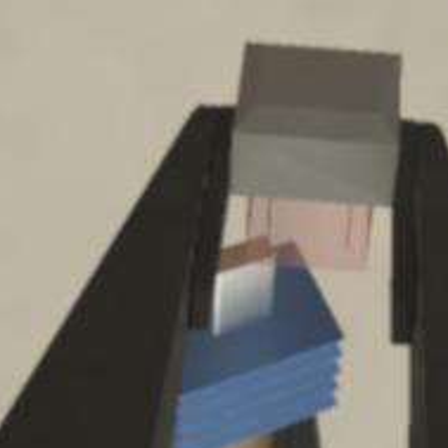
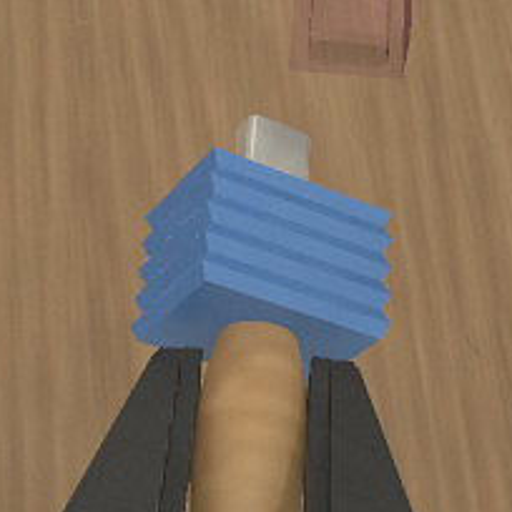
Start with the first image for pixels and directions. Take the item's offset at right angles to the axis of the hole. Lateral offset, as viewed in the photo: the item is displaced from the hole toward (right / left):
Left

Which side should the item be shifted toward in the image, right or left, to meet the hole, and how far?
Right, 6.9 mm

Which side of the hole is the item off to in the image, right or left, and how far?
Left, 6.9 mm

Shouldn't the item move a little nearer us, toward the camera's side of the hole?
Yes

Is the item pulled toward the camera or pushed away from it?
pushed

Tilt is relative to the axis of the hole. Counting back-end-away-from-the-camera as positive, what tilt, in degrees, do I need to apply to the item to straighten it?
5 degrees
